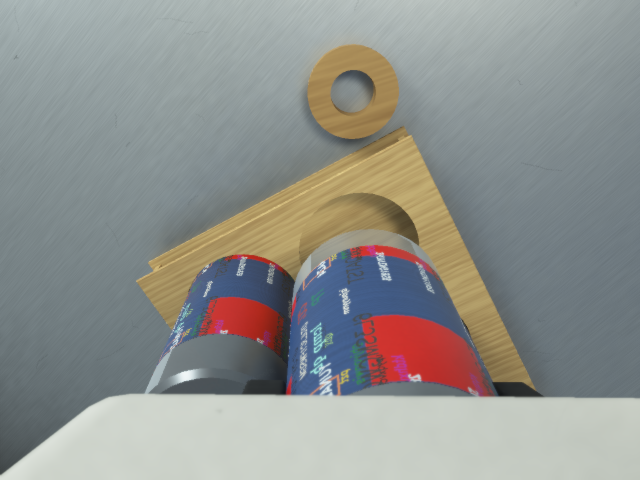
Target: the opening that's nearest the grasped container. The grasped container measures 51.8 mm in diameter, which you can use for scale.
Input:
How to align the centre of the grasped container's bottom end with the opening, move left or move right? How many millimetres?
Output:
right, 1 mm
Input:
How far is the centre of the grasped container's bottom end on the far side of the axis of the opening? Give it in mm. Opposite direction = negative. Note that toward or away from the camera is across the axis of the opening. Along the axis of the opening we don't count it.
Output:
-5
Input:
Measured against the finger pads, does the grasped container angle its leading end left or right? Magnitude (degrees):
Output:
0°
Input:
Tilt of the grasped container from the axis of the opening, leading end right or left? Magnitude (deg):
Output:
0°
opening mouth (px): x=359, y=250
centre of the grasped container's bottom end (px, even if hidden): x=366, y=296
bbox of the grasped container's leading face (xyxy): [299, 233, 434, 354]
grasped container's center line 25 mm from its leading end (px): x=373, y=332
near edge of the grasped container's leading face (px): x=354, y=234
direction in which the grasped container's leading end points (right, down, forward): [-0.01, -0.36, 0.93]
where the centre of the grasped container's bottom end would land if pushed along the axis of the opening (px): x=356, y=241
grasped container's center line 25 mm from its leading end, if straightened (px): x=373, y=332
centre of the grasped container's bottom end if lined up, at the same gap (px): x=370, y=307
